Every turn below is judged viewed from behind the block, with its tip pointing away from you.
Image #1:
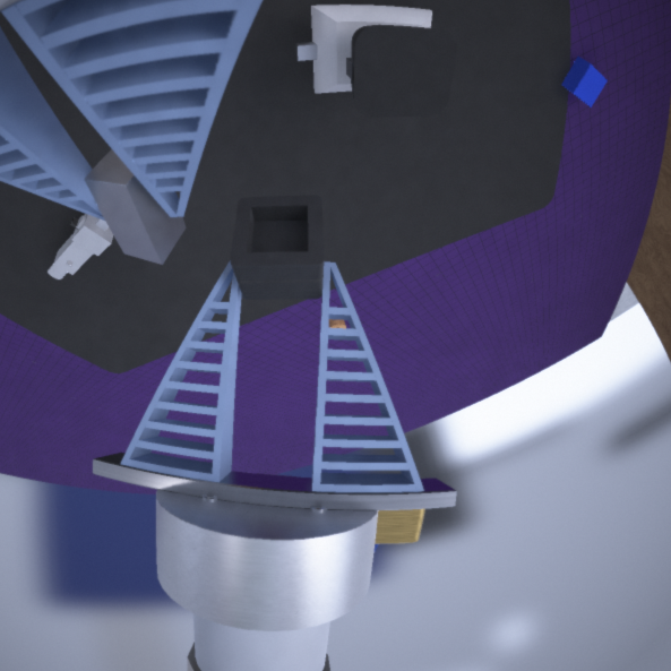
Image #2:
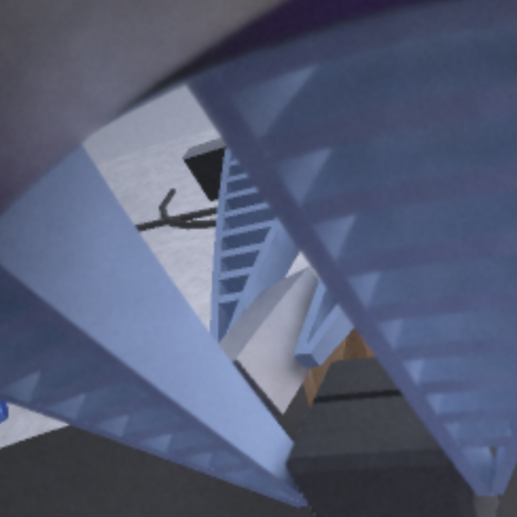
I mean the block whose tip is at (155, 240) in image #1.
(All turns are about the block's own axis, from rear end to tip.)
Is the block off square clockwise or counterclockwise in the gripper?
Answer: clockwise
